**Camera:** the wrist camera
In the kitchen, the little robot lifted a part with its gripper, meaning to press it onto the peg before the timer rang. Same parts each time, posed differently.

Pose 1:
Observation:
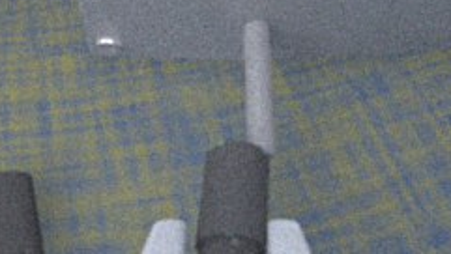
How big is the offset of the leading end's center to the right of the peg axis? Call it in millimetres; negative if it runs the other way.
-4.5

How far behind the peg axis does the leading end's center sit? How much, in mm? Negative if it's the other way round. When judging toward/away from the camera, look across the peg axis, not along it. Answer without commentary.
-1.4

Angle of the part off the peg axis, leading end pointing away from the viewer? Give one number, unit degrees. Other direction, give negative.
5.7
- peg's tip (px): x=262, y=157
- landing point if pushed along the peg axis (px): x=237, y=154

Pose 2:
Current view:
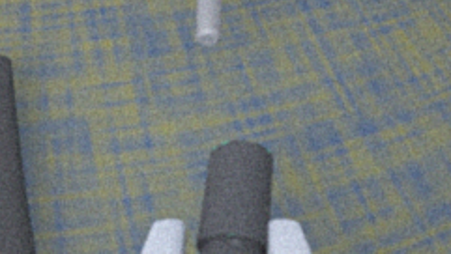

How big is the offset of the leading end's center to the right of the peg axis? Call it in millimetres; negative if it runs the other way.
6.6

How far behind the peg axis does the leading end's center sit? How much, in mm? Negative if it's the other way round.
0.3

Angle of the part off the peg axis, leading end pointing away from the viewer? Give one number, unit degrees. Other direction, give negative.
4.2
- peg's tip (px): x=208, y=39
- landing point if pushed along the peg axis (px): x=239, y=41

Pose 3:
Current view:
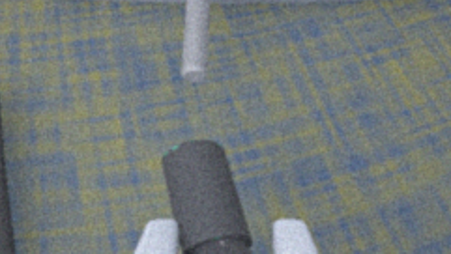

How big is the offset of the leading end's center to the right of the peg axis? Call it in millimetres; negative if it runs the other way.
0.5

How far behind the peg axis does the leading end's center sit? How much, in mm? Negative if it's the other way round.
-5.2

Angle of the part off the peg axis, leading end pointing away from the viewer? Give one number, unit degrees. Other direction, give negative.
1.3
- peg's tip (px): x=194, y=76
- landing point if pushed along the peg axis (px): x=197, y=61
